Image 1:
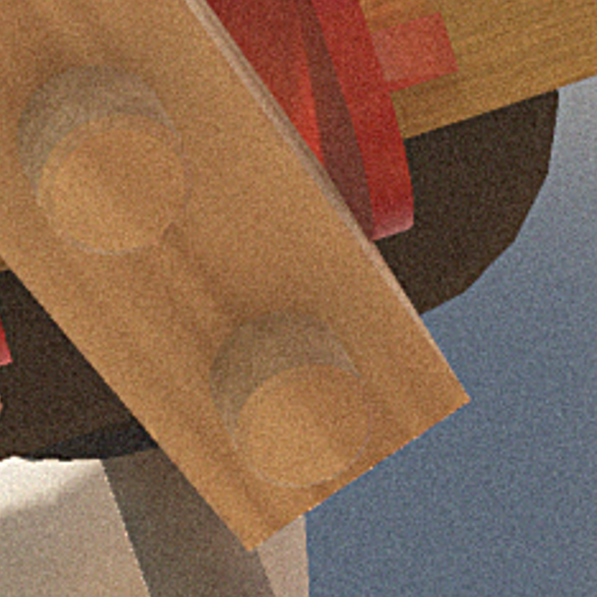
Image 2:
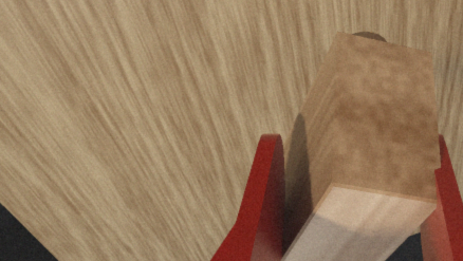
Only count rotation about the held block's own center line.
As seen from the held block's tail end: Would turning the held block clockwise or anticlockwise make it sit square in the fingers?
anticlockwise
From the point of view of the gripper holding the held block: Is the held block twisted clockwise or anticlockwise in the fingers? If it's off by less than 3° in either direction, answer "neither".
clockwise
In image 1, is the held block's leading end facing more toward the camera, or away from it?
toward
